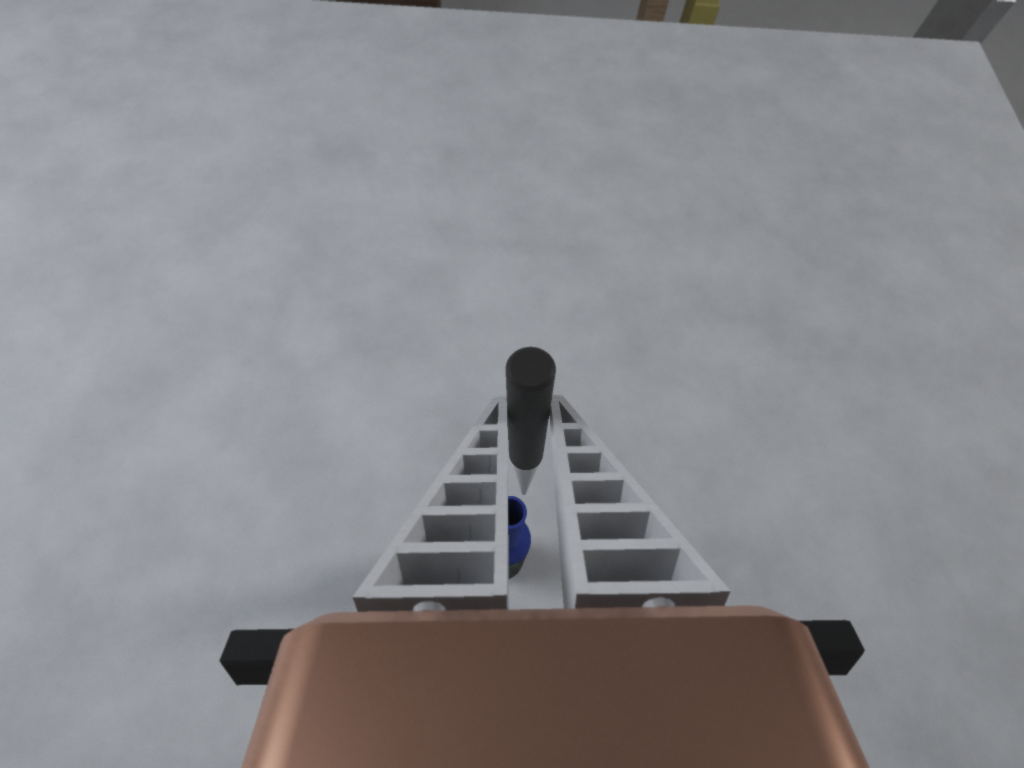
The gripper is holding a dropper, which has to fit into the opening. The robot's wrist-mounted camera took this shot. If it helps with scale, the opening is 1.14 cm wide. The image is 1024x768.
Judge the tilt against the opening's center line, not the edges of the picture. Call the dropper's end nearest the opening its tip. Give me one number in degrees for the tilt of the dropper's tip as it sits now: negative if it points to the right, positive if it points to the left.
-3°
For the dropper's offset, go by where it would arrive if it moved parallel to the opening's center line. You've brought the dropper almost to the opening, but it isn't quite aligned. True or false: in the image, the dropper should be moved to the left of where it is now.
True
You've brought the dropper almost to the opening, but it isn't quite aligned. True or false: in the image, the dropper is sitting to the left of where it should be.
False
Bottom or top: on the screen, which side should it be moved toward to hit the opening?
bottom
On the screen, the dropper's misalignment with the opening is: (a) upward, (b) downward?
(a) upward
